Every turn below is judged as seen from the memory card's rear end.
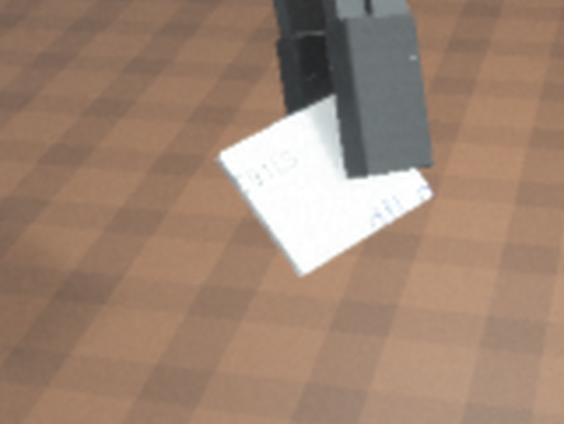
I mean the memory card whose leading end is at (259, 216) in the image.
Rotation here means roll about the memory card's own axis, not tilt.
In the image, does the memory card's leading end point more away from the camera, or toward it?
Toward
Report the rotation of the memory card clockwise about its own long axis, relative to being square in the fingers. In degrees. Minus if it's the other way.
24
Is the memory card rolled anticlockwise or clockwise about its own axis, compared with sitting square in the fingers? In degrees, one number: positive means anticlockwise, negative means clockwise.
-24
